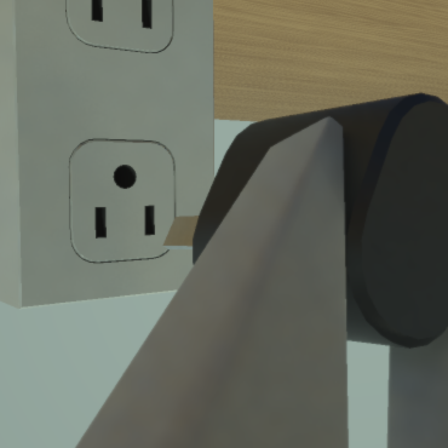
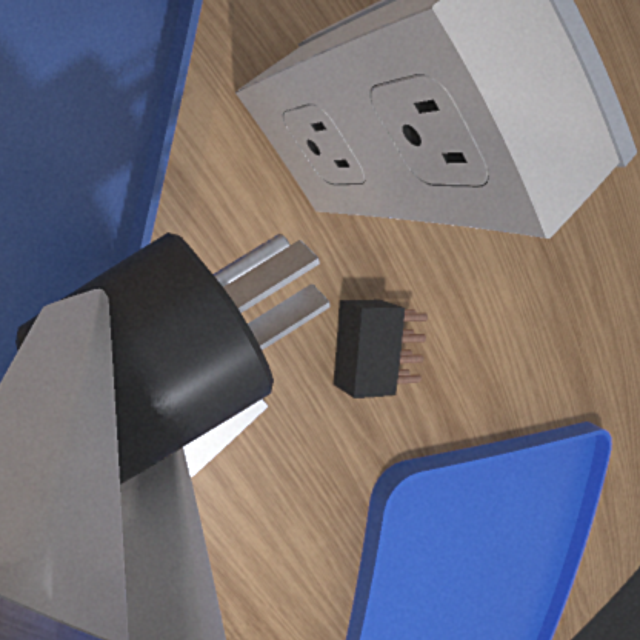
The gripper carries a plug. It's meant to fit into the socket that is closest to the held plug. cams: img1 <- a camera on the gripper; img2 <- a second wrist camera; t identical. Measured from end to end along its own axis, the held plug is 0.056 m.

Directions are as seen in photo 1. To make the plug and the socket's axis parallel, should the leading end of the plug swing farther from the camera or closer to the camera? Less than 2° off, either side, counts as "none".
Farther
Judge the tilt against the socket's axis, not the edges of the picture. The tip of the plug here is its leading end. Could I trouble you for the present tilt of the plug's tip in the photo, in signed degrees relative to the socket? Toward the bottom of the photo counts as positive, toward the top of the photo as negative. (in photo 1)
+4°
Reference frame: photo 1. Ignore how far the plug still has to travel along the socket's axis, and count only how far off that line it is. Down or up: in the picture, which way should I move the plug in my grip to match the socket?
up
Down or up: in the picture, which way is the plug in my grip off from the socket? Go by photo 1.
down
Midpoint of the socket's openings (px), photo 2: (426, 133)
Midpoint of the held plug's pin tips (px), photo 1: (205, 224)
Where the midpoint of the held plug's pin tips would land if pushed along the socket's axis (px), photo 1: (114, 215)
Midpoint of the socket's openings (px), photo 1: (125, 200)
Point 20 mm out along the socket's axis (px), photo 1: (163, 203)
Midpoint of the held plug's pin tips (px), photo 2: (302, 258)
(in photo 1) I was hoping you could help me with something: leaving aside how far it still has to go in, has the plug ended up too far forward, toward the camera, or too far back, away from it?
forward
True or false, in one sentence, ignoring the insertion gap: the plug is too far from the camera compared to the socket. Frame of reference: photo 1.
False, it is not too far from the camera.
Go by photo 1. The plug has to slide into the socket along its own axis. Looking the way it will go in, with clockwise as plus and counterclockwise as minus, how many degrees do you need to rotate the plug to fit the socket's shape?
-30°
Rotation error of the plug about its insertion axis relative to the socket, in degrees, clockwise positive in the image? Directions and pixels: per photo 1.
+30
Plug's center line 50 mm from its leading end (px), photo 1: (398, 219)
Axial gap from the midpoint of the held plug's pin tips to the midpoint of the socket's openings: 43 mm
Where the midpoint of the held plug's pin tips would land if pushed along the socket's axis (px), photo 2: (442, 144)
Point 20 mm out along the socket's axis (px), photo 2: (366, 182)
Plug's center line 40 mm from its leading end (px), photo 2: (129, 365)
